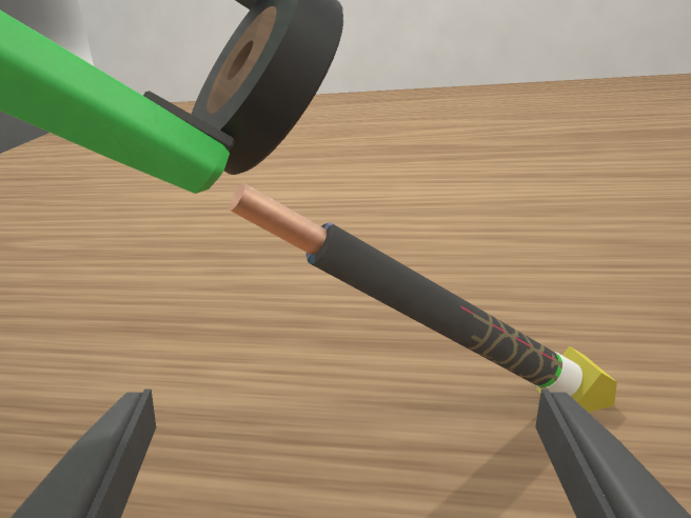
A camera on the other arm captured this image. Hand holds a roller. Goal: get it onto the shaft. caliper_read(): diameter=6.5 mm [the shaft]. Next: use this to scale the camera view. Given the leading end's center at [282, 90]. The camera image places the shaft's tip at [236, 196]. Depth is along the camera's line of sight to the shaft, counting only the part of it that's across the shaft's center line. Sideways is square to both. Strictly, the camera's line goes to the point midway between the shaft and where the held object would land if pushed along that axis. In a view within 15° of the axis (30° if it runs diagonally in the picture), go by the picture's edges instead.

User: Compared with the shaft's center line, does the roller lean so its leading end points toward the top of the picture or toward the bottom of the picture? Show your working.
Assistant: Leading end at [282, 90]
10 mm back along its center line: [240, 60]
If it were straight, that would be at [238, 61]
The difference has a component of 2.0 px toward the top of the picture
At about 5.35 px/mm, that's 2.0 / 5.35 = 0.4 mm
Its back end leans asin(0.4 / 10) = 2° that way, so its leading end points toward the bottom of the picture
Final answer: Down
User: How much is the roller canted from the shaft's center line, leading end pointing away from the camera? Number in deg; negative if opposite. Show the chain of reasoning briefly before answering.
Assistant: If it were straight, the roller would be seen about 76° from end-on
It's seen about 74° from end-on
Its back end leans 76 - 74 = 2° nearer to the camera, so its leading end points further from the camera
Final answer: 2
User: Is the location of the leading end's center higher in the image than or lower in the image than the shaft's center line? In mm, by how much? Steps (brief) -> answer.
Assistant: Leading end at [282, 90], shaft at [236, 196]
Gap along the axis ≈ 3.2 mm
Pushed straight on, it lands at [295, 98]
Its miss has a component of 113.8 px toward the top of the picture
Scale that way ≈ 4.95 px/mm
Offset = 113.8 / 4.95 = 23.0 mm
Final answer: Higher, 23.0 mm
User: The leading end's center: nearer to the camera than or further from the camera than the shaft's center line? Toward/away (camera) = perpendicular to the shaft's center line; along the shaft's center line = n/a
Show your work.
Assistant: Leading end at [282, 90], shaft at [236, 196]
Gap along the axis ≈ 3.2 mm
Pushed straight on, it lands at [295, 98]
Its miss has a component of 2.8 px nearer to the camera
Scale that way ≈ 1.29 px/mm
Offset = 2.8 / 1.29 = 2.2 mm
Final answer: Nearer
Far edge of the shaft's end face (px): [234, 193]
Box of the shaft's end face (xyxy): [228, 182, 245, 210]
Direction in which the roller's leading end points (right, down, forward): [0.77, 0.42, 0.48]
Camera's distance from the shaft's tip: 14.9 cm
